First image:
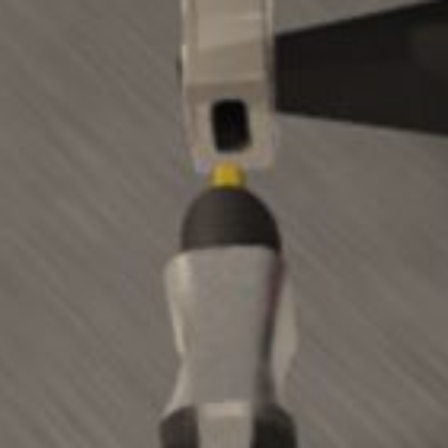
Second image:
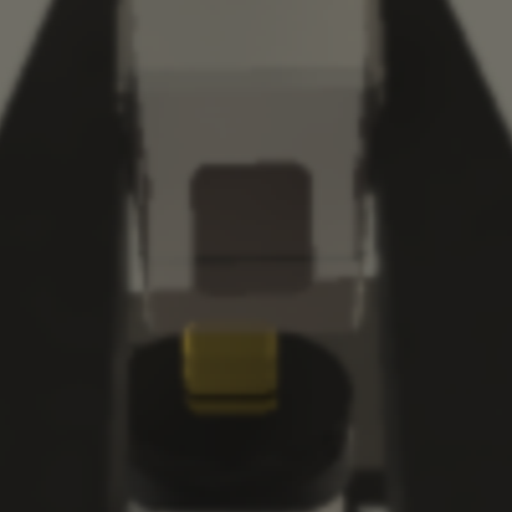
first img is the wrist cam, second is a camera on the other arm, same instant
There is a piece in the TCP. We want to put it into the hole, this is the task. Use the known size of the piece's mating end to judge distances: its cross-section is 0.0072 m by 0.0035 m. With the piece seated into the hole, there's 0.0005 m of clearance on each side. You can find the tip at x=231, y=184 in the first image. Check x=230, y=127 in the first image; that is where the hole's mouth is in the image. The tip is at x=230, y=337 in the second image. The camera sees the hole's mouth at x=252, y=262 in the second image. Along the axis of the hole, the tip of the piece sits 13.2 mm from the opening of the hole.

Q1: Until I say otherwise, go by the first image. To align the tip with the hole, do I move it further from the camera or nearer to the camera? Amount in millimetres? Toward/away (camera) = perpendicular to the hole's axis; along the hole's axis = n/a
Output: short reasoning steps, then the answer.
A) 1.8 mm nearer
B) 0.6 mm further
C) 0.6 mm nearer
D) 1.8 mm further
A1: The first image: tip at x=231, y=184, hole at x=230, y=127
The second image: tip at x=230, y=337, hole at x=252, y=262
Let g be the gap along the axis, d the offset away from the first image's camera, and s the offset to the right in the first image
s ≈ 0.1 mm
In the first image it looks 6.8 mm out along the axis: 0.62 g + 0.78 d = 6.8
In the second image it looks -1.8 mm across the axis (right is positive): 0.99 d + 0.1 s = -1.8
Solving: g = 13.3 mm, d = -1.8 mm
Answer: D
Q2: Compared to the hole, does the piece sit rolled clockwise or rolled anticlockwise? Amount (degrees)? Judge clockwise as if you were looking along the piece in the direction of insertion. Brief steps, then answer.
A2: Across its tip, its midline runs from x=220, y=184 to x=243, y=183
Matched to the hole, that would run from x=220, y=184 to x=243, y=183
So it's rolled about 0°
Answer: 0°
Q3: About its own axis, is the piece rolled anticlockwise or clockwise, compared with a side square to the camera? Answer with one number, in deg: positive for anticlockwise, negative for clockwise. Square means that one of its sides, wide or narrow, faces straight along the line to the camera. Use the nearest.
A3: 6
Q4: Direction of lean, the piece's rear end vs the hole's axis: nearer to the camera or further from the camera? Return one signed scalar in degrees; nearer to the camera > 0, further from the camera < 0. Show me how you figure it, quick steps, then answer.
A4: Tip at x=231, y=184
30 mm back along its center line: x=232, y=367
If it were straight, that would be at x=232, y=367
The difference has a component of 0.1 px further from the camera
At about 6.0 px/mm, that's 0.1 / 6.0 = 0.0 mm
Its rear end leans asin(0.0 / 30) = 0° that way
Answer: 0
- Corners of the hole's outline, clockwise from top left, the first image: x=210, y=102, x=244, y=99, x=250, y=150, x=217, y=153
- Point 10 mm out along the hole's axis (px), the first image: x=231, y=178
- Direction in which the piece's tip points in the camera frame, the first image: [0.00, -0.81, 0.59]
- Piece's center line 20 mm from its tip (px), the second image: x=233, y=428
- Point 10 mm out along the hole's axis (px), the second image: x=253, y=317
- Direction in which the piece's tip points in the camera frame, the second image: [0.00, -0.52, -0.85]
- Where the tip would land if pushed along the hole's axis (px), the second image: x=227, y=266
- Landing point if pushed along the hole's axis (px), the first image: x=231, y=115
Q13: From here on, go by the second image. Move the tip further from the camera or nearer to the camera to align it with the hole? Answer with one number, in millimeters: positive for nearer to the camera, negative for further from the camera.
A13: -0.2
